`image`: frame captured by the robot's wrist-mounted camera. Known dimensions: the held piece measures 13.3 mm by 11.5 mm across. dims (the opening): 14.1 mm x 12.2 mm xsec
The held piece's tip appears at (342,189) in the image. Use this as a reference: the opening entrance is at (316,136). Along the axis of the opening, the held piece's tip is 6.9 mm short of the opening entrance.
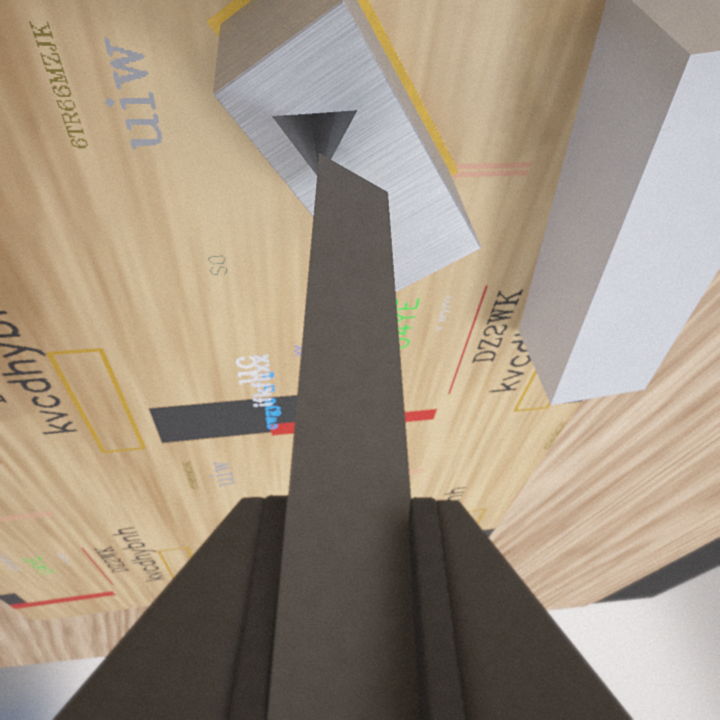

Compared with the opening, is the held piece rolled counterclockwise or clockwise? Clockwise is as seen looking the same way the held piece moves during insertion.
clockwise
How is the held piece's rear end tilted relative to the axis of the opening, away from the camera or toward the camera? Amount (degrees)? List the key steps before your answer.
If it were straight, the held piece would be seen about 32° from end-on
It's seen about 30° from end-on
Its rear end leans 32 - 30 = 2° toward the camera, so its leading end points away from the camera
So: toward, 2°
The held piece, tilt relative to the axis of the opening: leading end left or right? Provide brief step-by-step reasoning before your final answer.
Leading end at (342,189)
50 mm back along its center line: (335,427)
If it were straight, that would be at (387,434)
The difference has a component of 49.3 px left
At about 9.03 px/mm, that's 49.3 / 9.03 = 5.5 mm
Its rear end leans asin(5.5 / 50) = 6° that way, so its leading end points right
So: right
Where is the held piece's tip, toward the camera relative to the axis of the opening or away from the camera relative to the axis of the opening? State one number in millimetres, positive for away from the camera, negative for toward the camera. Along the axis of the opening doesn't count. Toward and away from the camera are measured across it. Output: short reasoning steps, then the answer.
Leading end at (342,189), opening at (316,136)
Gap along the axis ≈ 6.9 mm
Pushed straight in, it lands at (338,168)
Its miss has a component of 34.4 px away from the camera
Scale that way ≈ 5.38 px/mm
Offset = 34.4 / 5.38 = 6.4 mm
So: 6.4
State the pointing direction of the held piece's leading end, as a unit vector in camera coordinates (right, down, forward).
[-0.01, -0.72, 0.69]
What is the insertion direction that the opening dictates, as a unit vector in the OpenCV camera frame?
[-0.12, -0.74, 0.66]
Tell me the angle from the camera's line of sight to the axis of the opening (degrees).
27°
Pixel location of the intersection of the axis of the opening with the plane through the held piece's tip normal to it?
(319,157)
